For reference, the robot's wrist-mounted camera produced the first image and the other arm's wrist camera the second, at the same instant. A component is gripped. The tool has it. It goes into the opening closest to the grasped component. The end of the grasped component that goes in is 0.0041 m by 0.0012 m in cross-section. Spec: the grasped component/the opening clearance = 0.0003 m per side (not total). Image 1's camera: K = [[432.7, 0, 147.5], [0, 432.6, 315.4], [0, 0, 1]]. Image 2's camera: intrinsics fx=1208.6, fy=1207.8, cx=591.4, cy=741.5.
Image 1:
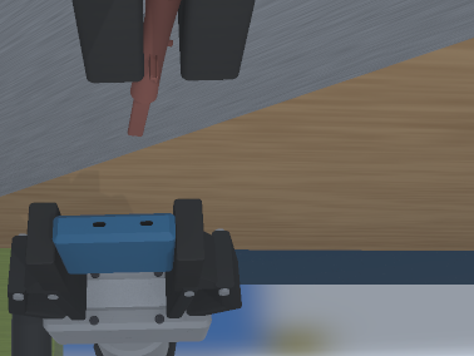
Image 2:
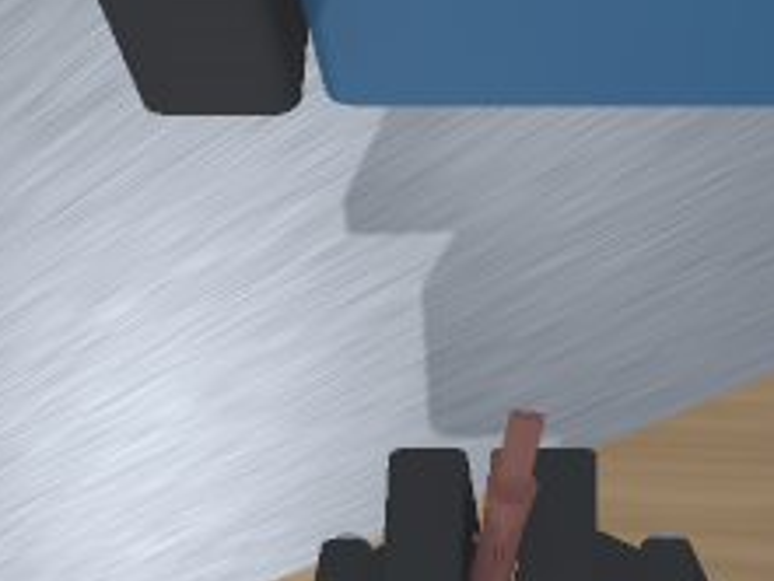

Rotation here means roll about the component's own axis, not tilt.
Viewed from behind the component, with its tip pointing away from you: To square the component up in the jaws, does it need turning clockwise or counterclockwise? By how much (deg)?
0.3 degrees counterclockwise
